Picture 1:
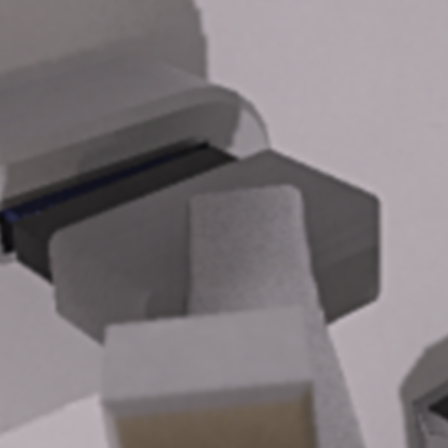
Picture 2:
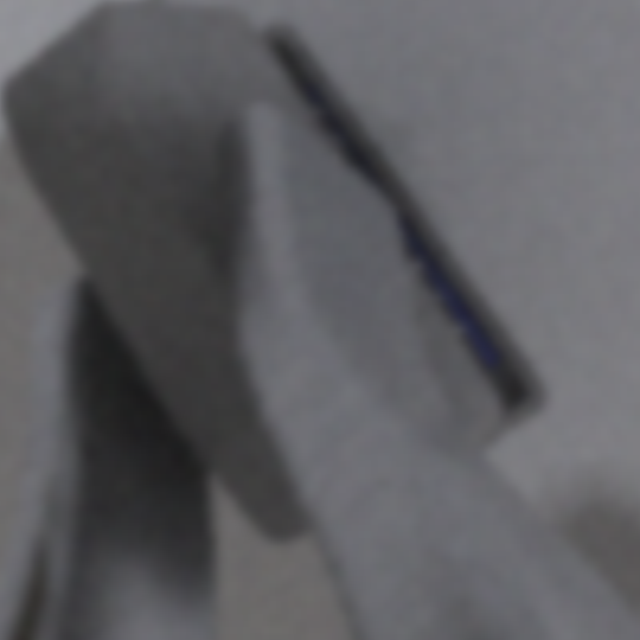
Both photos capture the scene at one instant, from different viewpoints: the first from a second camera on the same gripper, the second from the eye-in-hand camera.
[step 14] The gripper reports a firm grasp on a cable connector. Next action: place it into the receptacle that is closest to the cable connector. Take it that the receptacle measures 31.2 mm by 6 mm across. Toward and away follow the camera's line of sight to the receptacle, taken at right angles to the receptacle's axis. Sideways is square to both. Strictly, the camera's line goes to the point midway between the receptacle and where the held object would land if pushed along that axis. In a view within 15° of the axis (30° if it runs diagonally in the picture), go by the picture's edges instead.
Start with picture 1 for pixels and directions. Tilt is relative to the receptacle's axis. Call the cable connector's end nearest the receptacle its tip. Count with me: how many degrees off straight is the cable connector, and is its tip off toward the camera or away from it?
5 degrees, toward the camera.
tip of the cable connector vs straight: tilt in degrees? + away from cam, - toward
-5°
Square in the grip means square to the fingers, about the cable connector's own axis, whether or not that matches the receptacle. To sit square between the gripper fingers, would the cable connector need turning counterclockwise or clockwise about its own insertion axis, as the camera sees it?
Counterclockwise
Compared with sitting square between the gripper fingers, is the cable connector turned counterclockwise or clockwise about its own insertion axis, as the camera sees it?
Clockwise
